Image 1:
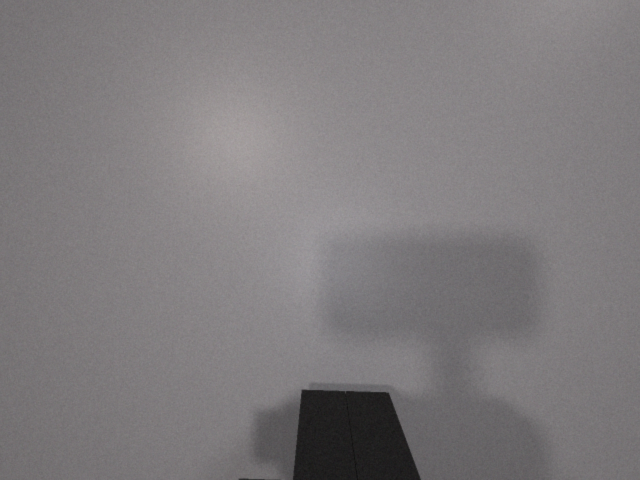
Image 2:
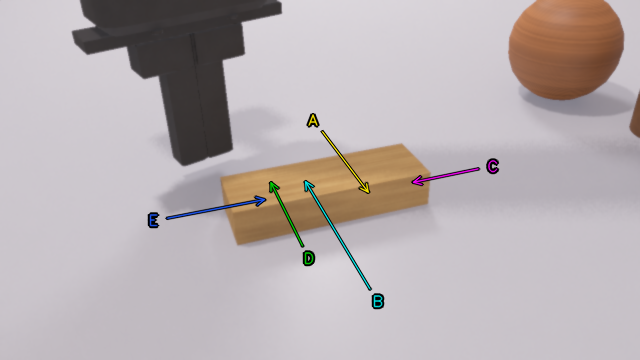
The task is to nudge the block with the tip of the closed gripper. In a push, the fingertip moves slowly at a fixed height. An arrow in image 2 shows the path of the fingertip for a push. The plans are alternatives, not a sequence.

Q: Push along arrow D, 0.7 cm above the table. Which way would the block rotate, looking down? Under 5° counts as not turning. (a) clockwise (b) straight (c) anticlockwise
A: a

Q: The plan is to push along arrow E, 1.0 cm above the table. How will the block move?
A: It slides along with almost no turn.
